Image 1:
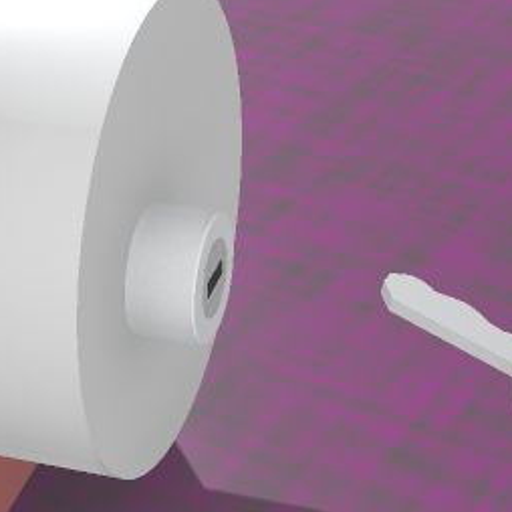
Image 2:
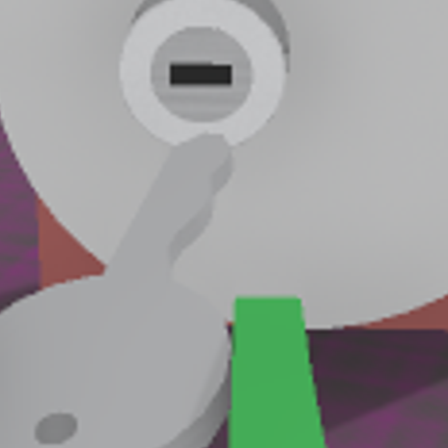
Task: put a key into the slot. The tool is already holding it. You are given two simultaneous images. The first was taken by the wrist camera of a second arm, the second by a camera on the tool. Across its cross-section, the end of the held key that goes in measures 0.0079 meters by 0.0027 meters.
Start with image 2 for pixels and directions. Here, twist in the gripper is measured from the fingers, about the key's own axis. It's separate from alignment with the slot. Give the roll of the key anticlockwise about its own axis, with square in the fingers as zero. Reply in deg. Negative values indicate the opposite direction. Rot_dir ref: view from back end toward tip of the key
+8
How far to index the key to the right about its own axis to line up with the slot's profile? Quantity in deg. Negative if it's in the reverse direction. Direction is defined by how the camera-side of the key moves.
+6
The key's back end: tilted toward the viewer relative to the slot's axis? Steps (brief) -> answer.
Tip at (215, 142)
30 mm back along its center line: (127, 313)
If it were straight, that would be at (192, 255)
The difference has a component of 79.2 px away from the viewer
At about 9.05 px/mm, that's 79.2 / 9.05 = 8.8 mm
Its back end leans asin(8.8 / 30) = 17° that way, so its tip points toward the viewer
Final answer: no
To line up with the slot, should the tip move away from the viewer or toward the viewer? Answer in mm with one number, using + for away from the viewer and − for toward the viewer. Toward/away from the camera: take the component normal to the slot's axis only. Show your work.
Image 2: tip at (215, 142), slot at (201, 75)
Image 1: tip at (385, 282), slot at (214, 278)
Let g be the gap along the axis, d the offset away from image 2's camera, and s the offset to the right in image 2
s ≈ 3.6 mm
In image 2 it looks 7.3 mm out along the axis: 0.33 g + 0.94 d - 0.03 s = 7.3
In image 1 it looks 28.1 mm out along the axis: 0.96 g + 0.1 d + 0.24 s = 28.1
Solving: g = 28.6 mm, d = -2.2 mm
Final answer: +2.2
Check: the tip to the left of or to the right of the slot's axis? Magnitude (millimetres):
right, 3.6 mm
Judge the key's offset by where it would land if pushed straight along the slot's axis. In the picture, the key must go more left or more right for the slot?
More left
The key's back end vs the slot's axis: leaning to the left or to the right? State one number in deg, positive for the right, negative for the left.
-10
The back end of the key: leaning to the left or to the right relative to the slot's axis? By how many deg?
left, 10°
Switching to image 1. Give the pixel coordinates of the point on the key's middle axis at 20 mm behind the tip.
(493, 340)
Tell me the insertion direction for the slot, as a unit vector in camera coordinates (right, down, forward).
[-0.95, -0.16, 0.26]
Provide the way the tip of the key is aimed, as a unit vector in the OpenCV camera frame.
[-0.84, -0.48, 0.26]
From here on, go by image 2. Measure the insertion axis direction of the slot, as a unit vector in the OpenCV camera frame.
[0.04, -0.31, 0.95]
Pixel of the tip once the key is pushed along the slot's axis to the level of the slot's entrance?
(230, 65)
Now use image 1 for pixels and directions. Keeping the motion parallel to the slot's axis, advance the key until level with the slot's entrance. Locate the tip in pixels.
(221, 258)
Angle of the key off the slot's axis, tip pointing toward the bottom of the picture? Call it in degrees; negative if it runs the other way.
-19
